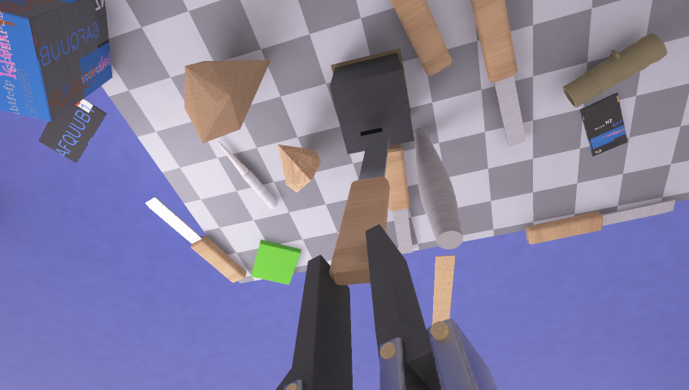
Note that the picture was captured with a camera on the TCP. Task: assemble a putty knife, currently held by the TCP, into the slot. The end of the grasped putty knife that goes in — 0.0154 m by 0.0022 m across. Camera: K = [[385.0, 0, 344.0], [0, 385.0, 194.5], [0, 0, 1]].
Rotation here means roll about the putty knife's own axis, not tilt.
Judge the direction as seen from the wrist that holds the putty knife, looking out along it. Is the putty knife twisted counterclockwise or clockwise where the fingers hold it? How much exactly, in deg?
Clockwise, 17.8 degrees
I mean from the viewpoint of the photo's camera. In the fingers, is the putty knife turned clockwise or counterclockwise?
Clockwise
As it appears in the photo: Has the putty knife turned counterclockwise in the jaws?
No
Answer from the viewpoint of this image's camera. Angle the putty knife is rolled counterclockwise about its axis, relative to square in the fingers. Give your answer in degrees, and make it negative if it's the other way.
-17.8
